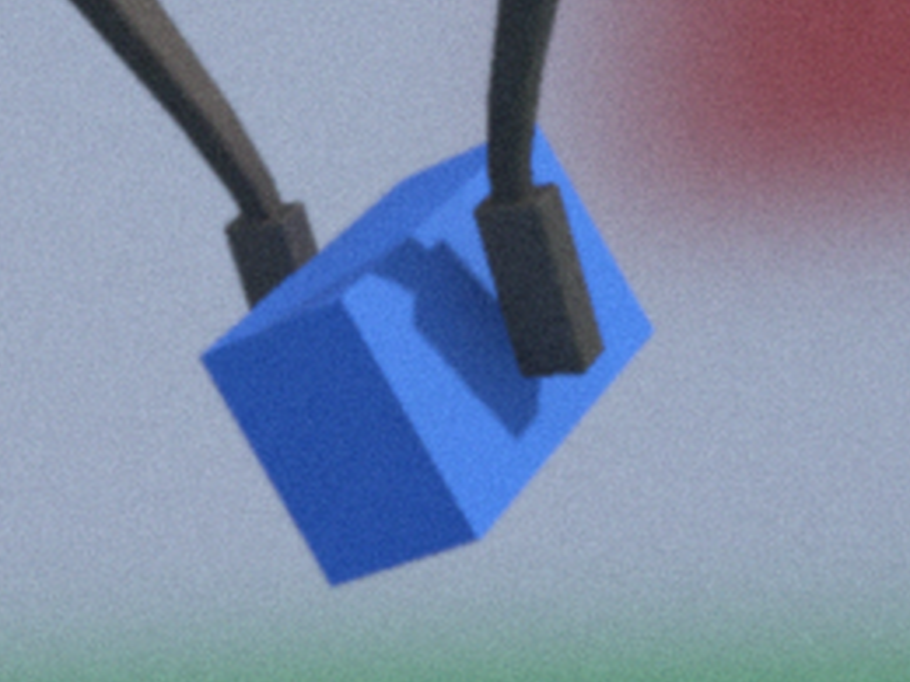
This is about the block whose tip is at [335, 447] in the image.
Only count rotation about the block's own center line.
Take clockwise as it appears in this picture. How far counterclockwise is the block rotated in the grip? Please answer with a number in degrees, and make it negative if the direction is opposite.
16

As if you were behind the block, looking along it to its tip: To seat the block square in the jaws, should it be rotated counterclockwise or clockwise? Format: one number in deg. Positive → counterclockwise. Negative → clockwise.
16
